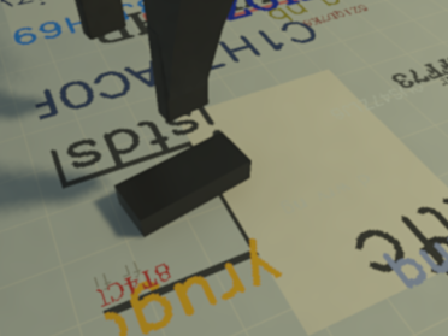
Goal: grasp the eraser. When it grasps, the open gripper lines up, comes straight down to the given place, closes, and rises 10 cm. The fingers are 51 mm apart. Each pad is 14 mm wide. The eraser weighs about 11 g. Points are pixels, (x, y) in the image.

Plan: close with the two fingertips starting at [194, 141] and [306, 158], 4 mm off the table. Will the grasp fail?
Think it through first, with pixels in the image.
Way in: clear.
The fingers overlap it by 8 mm from their tips.
They meet a corner or a slope.
That's too steep for friction to hold.
Answer: Yes
